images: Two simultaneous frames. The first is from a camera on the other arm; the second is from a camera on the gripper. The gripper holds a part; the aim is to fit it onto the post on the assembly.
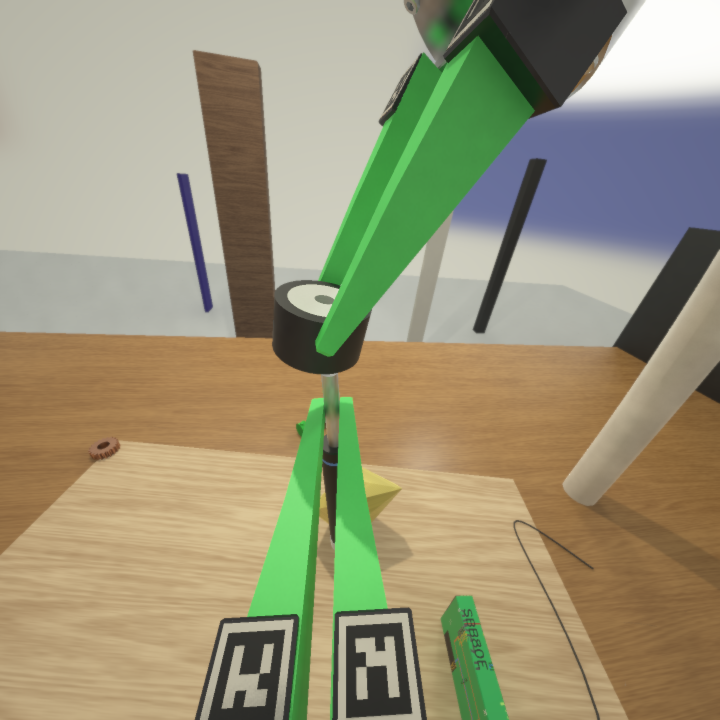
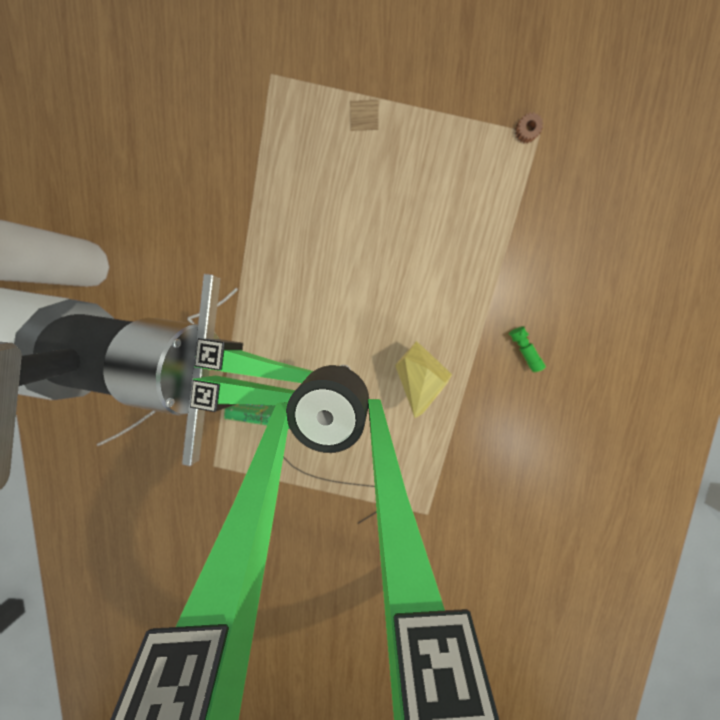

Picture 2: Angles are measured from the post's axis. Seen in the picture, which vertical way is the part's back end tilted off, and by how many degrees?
Down, 12°
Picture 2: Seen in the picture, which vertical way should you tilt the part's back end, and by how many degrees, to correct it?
Up, 12°
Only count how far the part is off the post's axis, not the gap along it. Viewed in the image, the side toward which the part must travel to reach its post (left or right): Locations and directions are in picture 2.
Left
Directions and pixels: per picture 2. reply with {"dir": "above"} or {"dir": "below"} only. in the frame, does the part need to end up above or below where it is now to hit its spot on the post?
{"dir": "below"}
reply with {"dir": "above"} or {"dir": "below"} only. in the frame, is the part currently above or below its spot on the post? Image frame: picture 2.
{"dir": "above"}
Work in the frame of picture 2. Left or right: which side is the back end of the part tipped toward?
Left
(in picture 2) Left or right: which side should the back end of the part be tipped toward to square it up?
Right
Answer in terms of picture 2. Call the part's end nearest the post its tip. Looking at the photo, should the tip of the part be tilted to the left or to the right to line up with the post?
To the left.
